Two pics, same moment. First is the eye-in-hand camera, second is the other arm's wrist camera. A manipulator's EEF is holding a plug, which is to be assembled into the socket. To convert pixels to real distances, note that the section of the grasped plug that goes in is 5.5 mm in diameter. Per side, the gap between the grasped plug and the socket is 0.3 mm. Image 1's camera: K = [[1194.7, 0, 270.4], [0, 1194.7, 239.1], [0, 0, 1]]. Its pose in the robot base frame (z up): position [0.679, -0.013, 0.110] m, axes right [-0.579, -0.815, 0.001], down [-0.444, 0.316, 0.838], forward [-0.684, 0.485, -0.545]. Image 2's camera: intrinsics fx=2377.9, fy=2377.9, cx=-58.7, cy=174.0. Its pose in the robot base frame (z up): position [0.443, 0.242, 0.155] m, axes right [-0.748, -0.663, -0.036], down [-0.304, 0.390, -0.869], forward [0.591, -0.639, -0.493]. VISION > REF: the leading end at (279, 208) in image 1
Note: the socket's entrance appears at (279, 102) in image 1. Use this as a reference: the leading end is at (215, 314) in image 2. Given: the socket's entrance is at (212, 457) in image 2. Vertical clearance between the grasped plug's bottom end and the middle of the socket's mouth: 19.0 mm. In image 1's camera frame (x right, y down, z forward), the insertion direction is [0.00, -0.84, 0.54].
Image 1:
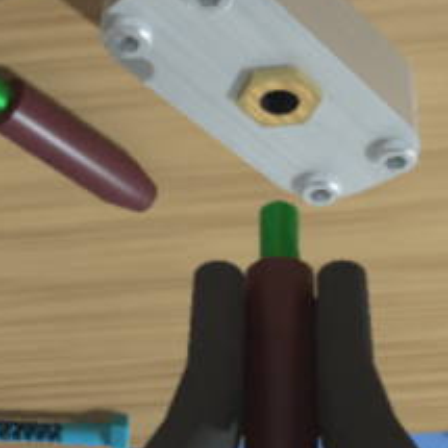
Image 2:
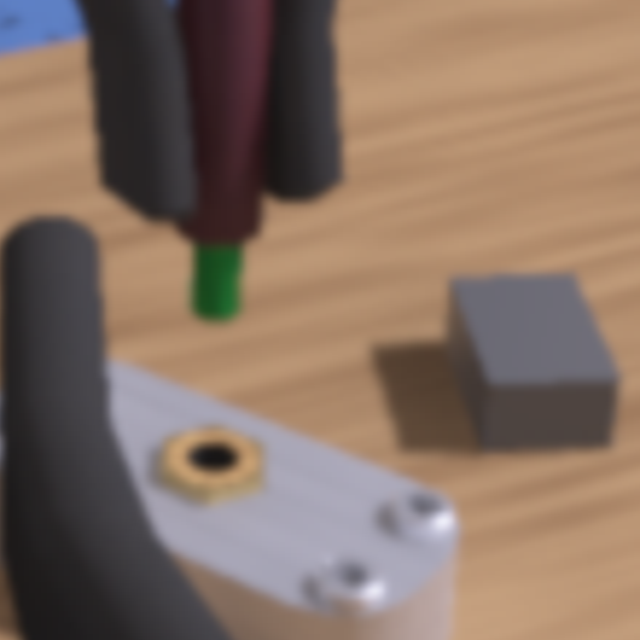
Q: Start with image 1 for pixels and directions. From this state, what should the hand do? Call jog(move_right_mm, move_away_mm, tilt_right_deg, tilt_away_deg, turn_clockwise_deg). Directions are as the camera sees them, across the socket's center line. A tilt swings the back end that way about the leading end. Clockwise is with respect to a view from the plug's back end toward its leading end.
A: jog(0.1, -0.1, 0, 1, 0)
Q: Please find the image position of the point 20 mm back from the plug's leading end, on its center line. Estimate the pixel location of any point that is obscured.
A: (280, 333)
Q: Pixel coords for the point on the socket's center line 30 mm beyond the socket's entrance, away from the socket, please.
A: (280, 275)
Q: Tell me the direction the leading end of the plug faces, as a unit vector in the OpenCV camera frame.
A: [0.00, -0.83, 0.55]
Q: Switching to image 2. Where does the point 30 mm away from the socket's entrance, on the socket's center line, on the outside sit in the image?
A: (218, 224)
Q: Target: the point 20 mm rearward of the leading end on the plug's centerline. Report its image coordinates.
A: (219, 149)
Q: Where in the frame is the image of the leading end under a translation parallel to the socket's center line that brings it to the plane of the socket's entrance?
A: (212, 458)
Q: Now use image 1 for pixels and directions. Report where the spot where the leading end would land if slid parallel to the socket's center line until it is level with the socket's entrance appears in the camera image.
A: (278, 102)
